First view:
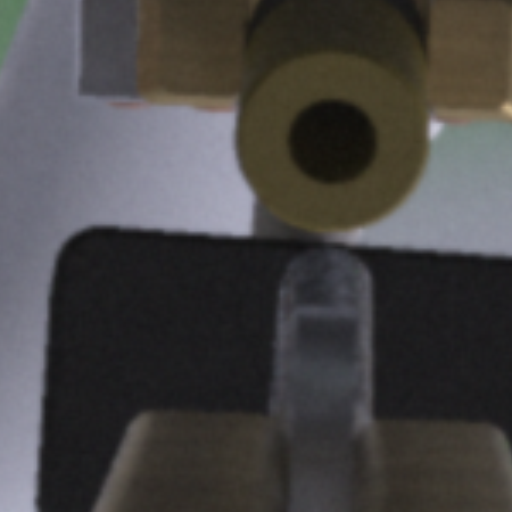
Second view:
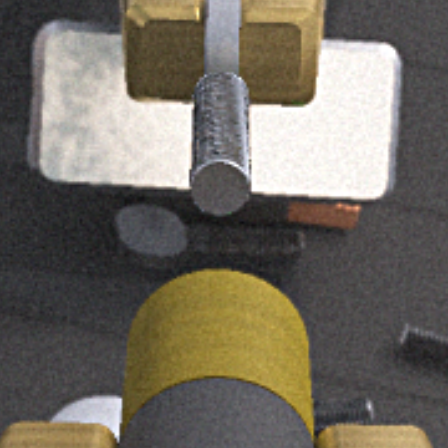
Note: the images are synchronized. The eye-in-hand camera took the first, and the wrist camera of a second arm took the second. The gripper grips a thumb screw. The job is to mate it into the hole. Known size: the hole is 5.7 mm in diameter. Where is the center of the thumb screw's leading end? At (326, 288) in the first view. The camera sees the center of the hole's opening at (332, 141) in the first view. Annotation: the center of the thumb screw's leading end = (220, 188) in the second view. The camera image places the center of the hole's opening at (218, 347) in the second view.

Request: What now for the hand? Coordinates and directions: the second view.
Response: It's lined up and straight, so push it straight in.
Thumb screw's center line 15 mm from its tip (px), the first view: (321, 392)
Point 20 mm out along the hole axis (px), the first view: (328, 246)
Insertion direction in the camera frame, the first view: [-0.08, -0.36, 0.93]
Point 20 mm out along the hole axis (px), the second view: (219, 224)
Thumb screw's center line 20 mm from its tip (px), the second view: (221, 95)
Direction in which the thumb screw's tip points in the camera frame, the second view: [0.09, 0.47, -0.88]
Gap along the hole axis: 26.8 mm
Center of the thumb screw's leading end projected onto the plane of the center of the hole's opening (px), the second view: (218, 347)
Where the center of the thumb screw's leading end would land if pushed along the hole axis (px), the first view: (332, 142)
